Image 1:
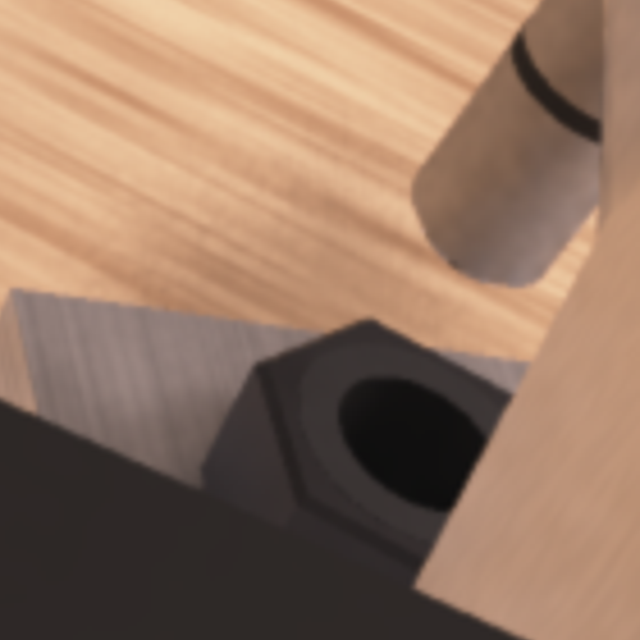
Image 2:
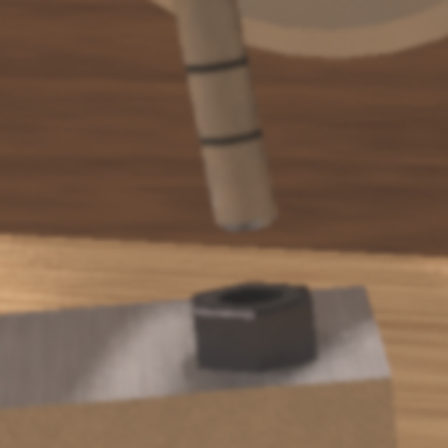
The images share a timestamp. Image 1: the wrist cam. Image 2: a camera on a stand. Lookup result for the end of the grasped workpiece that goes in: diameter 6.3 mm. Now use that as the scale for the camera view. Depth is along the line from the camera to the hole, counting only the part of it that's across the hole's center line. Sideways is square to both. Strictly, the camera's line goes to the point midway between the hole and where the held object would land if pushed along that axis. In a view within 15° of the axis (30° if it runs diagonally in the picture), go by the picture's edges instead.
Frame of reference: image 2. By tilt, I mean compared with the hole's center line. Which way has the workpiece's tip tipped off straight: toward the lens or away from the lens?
Toward the lens, by 4°.
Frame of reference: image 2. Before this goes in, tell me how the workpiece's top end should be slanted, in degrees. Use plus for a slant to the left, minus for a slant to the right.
-5°
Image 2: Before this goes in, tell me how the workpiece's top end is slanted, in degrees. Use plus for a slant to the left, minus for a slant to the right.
+5°
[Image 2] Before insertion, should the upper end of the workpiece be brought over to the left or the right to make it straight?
right
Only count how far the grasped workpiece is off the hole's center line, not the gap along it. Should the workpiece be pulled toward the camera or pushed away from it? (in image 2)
pushed
